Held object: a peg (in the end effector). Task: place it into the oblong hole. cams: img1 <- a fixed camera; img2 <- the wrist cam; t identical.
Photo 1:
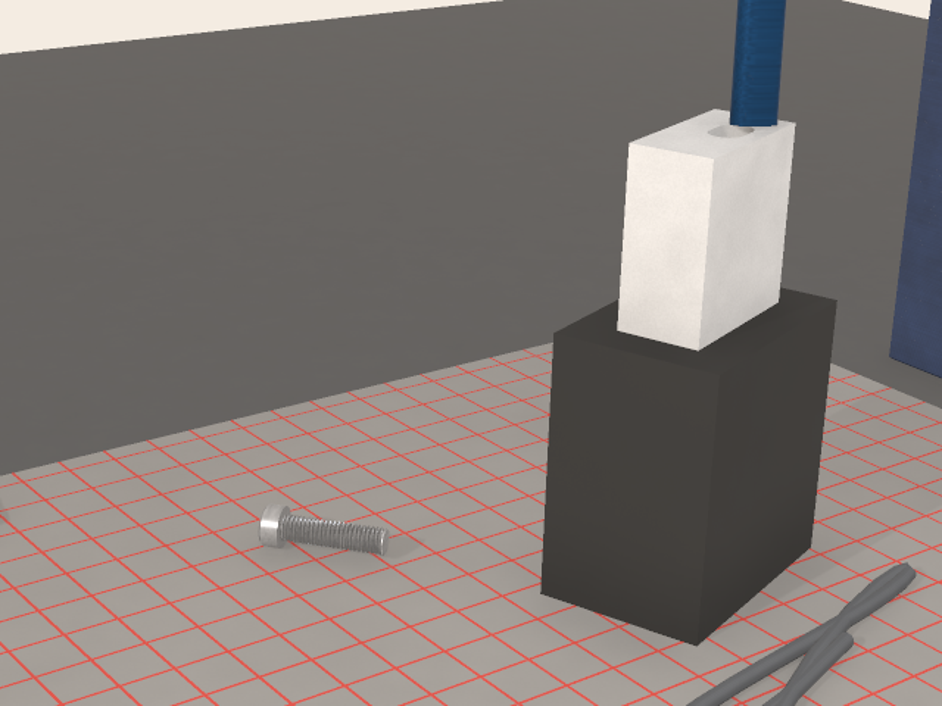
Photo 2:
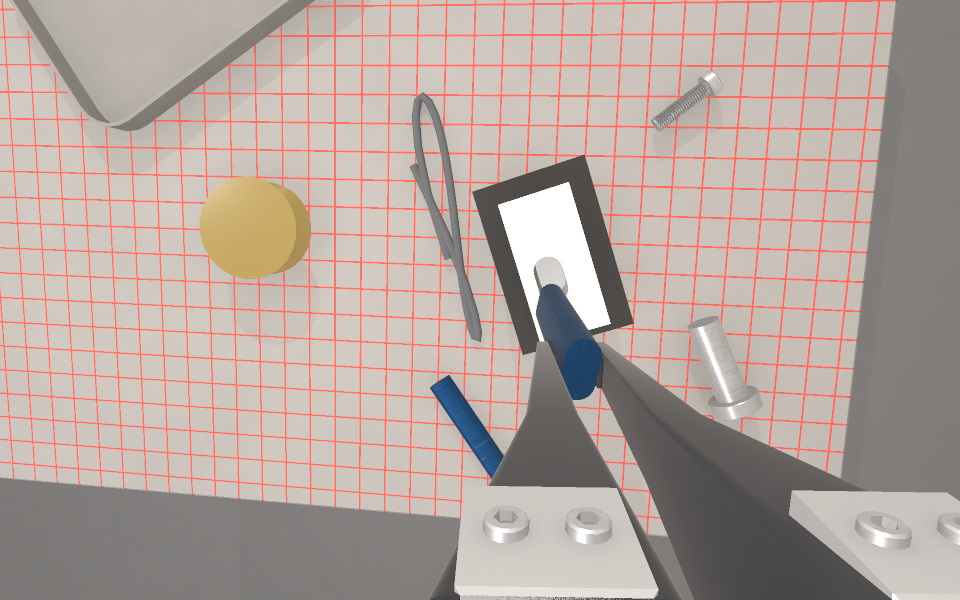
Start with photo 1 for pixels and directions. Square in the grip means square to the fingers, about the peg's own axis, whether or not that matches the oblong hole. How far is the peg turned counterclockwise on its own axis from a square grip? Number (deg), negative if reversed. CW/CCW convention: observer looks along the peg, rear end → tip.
-11
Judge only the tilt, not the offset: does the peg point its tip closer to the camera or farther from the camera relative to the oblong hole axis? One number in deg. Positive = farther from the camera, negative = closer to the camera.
-7
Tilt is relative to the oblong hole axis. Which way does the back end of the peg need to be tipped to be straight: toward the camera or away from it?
The back end needs to be tipped toward the camera.
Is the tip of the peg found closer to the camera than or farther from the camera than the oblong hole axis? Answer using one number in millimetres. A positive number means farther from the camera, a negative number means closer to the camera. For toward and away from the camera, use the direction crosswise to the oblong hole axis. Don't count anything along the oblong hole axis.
7
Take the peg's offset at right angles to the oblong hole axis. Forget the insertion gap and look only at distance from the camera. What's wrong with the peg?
Too far from the camera.
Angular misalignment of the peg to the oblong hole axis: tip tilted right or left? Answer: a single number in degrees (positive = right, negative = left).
1
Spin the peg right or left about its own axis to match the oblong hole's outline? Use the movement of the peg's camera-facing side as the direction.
Right
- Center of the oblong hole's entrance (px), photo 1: (731, 131)
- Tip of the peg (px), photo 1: (753, 124)
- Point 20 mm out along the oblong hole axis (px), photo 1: (736, 71)
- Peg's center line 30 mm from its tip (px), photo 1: (759, 33)
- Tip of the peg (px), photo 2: (549, 304)
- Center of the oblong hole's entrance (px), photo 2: (550, 279)
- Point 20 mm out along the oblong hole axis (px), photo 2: (551, 284)
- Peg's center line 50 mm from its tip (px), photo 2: (564, 335)
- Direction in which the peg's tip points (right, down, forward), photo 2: [0.02, -0.20, 0.98]
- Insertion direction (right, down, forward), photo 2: [0.11, -0.12, 0.99]
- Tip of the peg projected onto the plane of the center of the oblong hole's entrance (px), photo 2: (549, 303)
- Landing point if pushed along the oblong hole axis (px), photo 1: (753, 127)
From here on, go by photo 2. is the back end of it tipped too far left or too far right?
right
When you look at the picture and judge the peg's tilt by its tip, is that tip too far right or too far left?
The tip is too far left.
